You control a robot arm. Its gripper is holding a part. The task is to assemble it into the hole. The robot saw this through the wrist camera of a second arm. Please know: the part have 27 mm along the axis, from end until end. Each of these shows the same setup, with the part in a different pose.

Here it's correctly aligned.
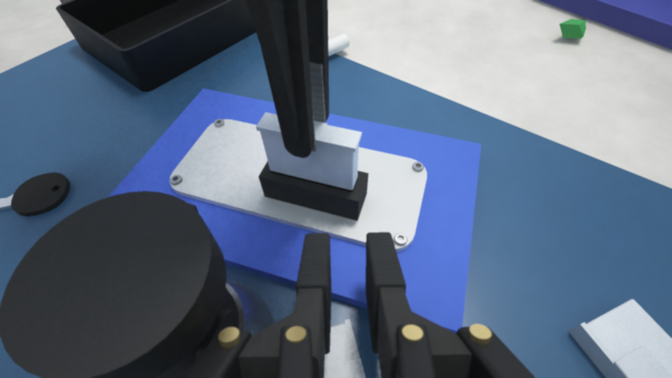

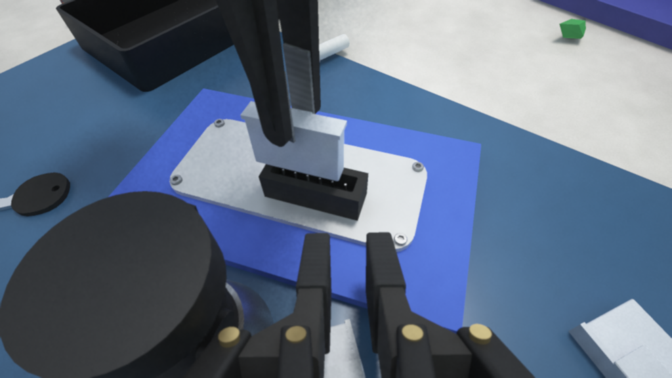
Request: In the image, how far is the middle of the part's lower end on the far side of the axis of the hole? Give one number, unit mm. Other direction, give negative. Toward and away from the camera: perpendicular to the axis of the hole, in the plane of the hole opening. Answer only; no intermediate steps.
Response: 3

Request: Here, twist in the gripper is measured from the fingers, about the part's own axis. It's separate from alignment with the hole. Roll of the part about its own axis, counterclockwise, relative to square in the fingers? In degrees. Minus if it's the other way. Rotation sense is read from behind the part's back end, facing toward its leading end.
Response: 14

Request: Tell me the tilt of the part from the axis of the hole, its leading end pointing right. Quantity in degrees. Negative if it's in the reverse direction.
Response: -1
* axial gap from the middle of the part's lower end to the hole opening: 4 mm

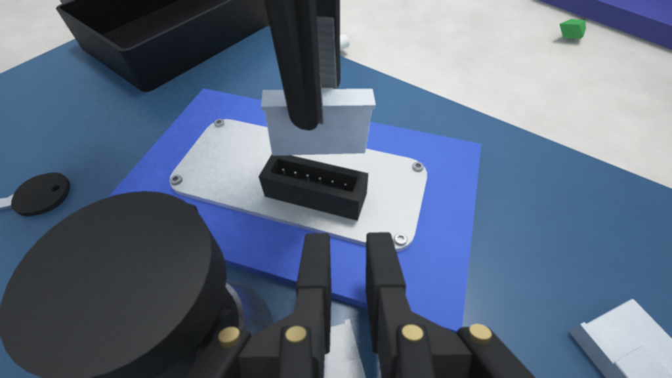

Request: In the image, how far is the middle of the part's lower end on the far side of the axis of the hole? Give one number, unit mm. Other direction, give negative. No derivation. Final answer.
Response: 3

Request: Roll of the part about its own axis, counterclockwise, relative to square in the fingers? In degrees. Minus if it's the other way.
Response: 22

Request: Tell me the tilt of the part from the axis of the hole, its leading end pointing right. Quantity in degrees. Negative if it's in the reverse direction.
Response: -3
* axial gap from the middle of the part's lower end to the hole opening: 14 mm

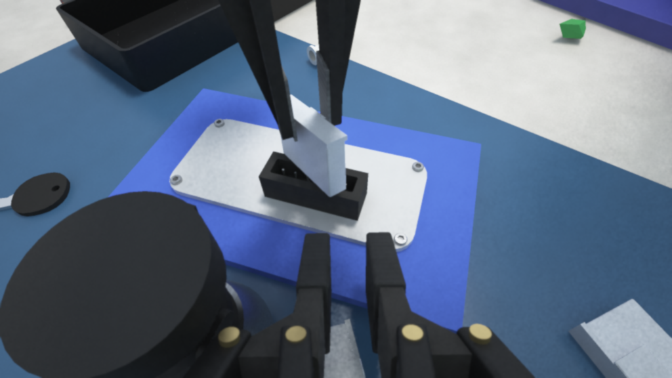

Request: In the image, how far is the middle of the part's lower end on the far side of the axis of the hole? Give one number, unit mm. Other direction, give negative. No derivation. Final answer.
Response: 0

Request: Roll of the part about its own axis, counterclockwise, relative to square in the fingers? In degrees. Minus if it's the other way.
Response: 17
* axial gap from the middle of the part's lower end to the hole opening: 4 mm

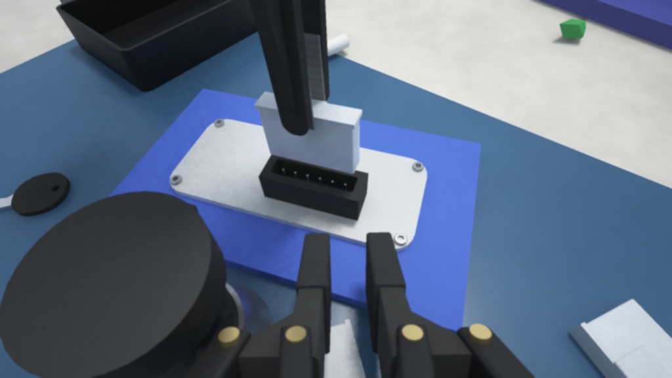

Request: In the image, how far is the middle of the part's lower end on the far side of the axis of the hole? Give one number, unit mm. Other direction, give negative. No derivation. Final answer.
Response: 2

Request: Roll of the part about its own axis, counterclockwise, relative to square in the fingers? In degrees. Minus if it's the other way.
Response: 0

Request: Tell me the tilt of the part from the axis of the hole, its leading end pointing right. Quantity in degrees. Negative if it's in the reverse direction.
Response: 1
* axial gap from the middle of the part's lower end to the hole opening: 9 mm

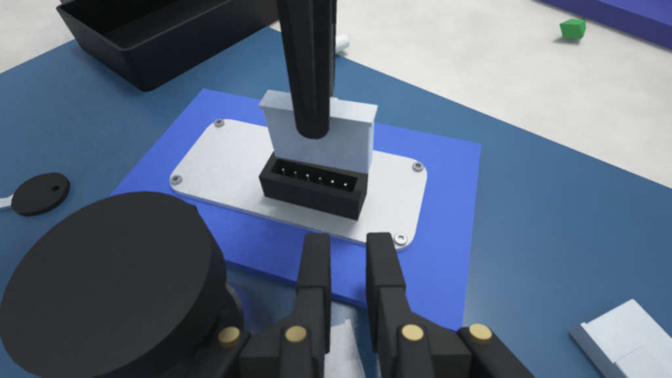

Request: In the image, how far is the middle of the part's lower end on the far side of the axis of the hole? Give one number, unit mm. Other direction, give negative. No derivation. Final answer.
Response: -5

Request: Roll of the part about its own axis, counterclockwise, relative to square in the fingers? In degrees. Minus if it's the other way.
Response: -11

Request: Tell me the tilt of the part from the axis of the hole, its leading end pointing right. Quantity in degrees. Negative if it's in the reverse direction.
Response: 2
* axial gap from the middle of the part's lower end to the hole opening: 16 mm

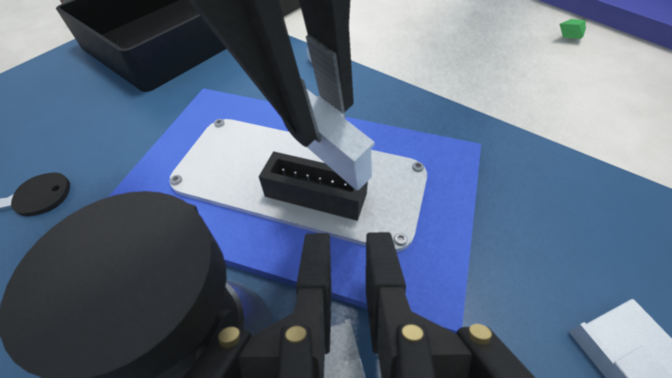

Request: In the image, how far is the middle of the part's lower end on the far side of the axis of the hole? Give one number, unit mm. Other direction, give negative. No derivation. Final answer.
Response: -6

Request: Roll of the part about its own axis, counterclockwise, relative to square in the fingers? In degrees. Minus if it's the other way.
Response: 0

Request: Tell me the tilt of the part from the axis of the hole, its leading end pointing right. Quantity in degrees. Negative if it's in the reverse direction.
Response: 6
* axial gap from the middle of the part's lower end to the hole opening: 19 mm

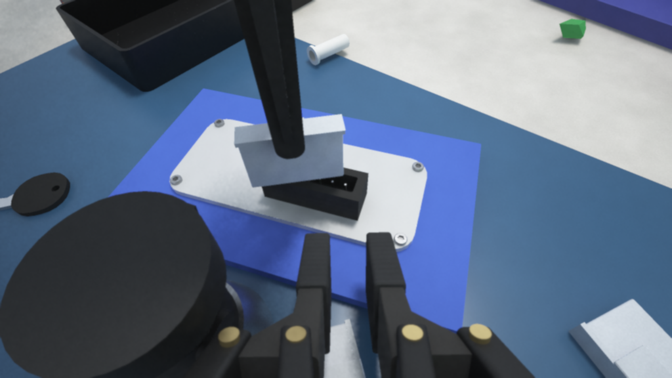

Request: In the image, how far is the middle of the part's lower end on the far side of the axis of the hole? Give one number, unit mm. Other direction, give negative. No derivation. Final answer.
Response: -3

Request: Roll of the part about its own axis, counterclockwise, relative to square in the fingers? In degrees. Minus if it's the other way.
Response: 0

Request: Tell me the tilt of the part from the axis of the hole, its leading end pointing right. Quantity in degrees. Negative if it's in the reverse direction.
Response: 0
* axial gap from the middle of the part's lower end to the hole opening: 5 mm
